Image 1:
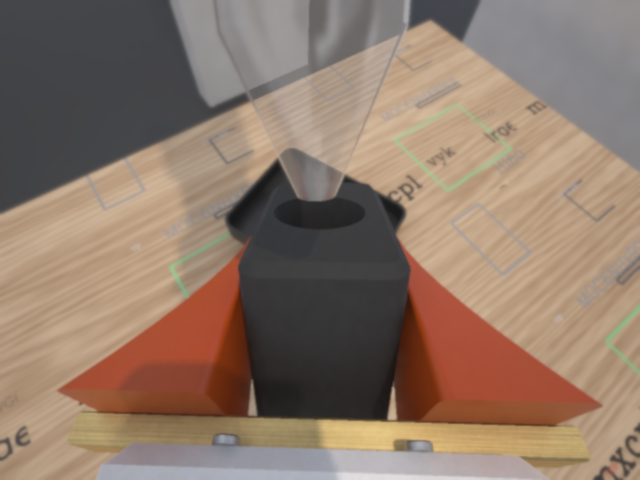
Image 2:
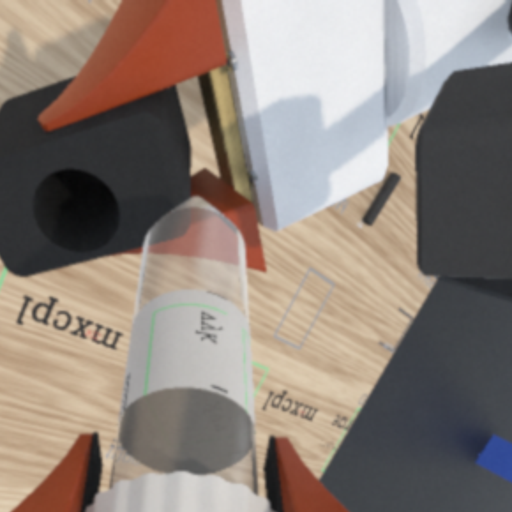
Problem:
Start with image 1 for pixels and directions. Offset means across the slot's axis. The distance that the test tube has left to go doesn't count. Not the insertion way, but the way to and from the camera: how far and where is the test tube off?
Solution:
36.2 mm too close to the camera
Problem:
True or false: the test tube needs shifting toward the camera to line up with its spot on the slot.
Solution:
False
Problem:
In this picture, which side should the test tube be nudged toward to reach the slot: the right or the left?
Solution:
It should be nudged toward the right.
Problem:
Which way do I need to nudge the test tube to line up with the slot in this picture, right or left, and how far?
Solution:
Right, 0.6 mm
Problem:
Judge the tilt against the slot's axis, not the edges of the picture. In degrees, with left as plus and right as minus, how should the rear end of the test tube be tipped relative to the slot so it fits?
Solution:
-2°
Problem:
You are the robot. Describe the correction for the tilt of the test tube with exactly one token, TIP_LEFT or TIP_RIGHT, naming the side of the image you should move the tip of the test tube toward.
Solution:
TIP_LEFT
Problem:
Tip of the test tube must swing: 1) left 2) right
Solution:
1
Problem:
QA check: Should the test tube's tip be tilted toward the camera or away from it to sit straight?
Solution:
The tip should be tilted 2° away from the camera.
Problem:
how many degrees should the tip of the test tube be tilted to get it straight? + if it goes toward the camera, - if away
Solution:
-2°
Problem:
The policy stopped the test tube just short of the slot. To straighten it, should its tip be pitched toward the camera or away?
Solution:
Its tip should be pitched away from the camera.
